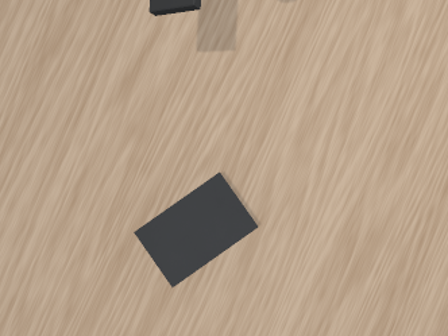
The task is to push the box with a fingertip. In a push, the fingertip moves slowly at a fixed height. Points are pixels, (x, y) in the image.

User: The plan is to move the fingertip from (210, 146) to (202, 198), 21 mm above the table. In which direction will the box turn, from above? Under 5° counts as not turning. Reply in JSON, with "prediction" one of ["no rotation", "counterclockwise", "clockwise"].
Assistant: {"prediction": "clockwise"}
